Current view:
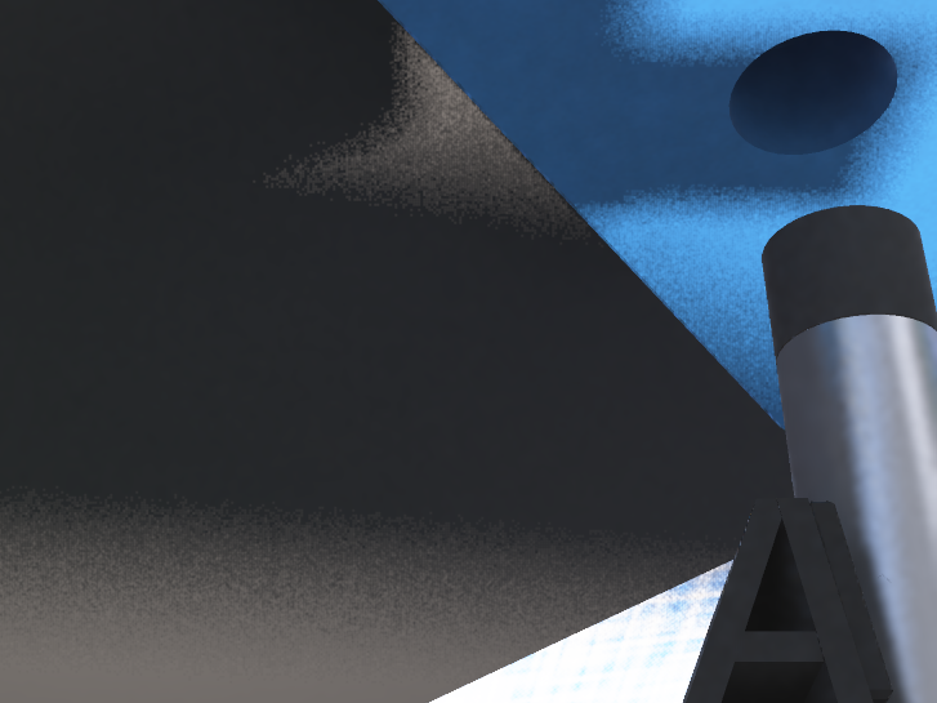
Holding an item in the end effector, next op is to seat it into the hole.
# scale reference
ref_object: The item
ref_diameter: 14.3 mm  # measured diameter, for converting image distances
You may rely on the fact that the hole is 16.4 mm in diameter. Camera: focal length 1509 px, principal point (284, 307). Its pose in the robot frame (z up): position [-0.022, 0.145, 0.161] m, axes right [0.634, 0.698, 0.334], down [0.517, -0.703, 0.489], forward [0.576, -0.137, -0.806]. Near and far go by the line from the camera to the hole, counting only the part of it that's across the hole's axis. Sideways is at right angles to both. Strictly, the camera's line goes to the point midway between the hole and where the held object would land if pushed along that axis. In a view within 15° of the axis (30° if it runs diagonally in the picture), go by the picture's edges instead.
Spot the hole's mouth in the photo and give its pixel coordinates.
(812, 95)

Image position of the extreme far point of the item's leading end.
(853, 285)

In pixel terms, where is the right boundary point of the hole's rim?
(896, 67)

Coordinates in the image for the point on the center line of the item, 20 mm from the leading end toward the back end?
(872, 434)

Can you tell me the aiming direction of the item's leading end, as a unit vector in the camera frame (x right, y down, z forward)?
[0.06, -0.84, 0.54]

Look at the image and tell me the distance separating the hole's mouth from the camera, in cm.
16.2 cm

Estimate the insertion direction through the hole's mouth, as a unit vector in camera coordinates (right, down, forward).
[0.01, -0.75, 0.66]

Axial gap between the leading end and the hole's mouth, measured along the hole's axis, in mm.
17.5 mm

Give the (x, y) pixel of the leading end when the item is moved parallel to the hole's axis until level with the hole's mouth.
(800, 123)

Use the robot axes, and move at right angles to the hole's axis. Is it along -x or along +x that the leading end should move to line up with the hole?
-x

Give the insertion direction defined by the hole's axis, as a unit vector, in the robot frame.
[0.00, 0.45, -0.89]

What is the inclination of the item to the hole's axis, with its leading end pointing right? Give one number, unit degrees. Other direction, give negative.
6.1

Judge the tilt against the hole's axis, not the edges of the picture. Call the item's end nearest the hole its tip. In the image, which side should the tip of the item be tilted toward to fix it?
Left

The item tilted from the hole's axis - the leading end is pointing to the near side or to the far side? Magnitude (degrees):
6.7° to the near side

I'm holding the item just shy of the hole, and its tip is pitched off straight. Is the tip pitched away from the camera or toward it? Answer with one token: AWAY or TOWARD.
TOWARD

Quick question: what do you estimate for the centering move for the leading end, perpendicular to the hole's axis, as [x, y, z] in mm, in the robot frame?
[-2.7, 2.3, 1.1]

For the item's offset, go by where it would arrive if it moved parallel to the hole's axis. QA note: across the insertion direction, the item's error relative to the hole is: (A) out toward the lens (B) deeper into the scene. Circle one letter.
B

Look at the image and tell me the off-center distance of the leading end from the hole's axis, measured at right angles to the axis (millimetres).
3.7
